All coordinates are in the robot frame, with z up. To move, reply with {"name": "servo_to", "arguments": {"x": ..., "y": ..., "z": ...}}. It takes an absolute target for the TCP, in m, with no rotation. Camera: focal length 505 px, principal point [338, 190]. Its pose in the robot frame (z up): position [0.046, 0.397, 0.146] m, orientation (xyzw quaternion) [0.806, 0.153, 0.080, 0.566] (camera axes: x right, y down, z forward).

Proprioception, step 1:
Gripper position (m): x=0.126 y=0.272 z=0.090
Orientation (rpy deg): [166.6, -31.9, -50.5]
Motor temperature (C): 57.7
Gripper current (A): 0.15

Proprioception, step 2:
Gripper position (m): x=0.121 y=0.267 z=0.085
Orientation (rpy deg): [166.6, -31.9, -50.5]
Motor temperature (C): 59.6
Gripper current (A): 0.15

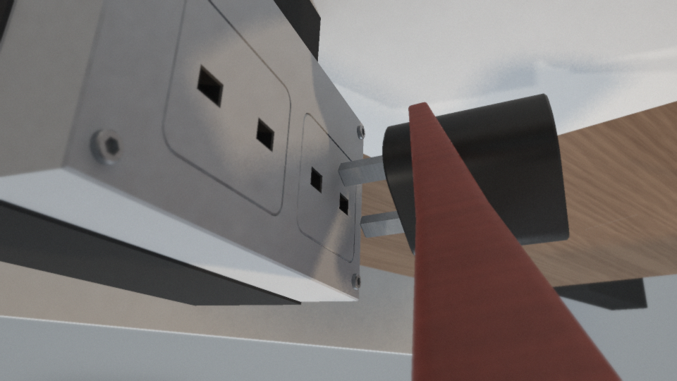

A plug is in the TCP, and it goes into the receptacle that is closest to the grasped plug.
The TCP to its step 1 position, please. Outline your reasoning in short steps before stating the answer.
Now at x=0.121 y=0.267 z=0.085
Move by x=0.005 y=0.005 z=0.005
x: 0.121 + 0.005 = 0.126
y: 0.267 + 0.005 = 0.272
z: 0.085 + 0.005 = 0.090
=> {"name": "servo_to", "arguments": {"x": 0.126, "y": 0.272, "z": 0.090}}

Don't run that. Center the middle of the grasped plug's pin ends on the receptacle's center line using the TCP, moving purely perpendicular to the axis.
{"name": "servo_to", "arguments": {"x": 0.113, "y": 0.276, "z": 0.086}}

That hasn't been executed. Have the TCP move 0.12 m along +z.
{"name": "servo_to", "arguments": {"x": 0.121, "y": 0.267, "z": 0.205}}
